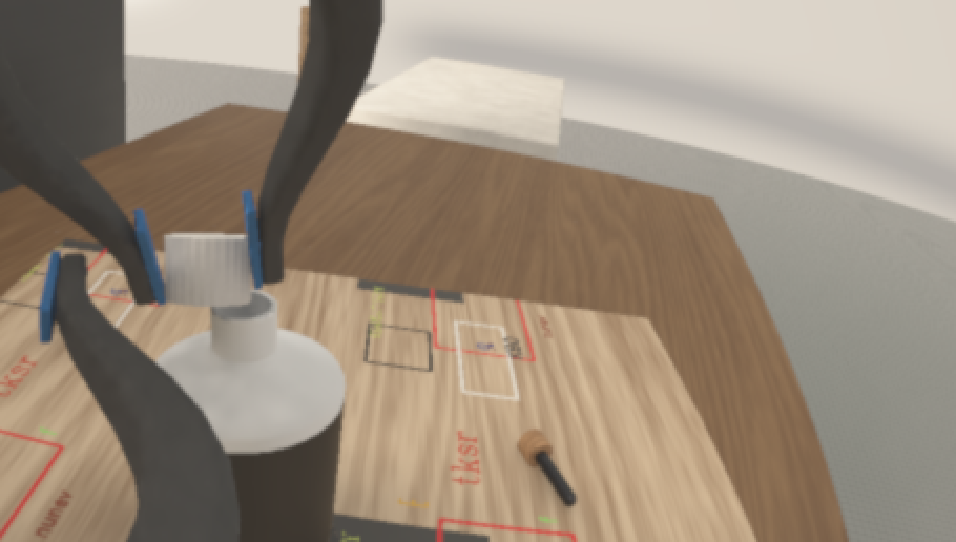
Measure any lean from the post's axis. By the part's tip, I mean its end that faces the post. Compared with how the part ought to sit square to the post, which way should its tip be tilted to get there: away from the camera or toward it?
Away from the camera
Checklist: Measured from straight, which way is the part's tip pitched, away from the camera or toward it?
The tip is pitched 21.1° toward the camera.
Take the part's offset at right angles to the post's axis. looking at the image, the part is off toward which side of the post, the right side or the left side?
the left side
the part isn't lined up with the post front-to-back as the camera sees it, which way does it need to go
back, away from the camera
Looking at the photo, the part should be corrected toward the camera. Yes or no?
No
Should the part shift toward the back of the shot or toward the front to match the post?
Toward the back
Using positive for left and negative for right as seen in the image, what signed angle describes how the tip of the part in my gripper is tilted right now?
3.6°
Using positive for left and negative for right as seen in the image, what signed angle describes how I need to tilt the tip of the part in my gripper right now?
-3.6°
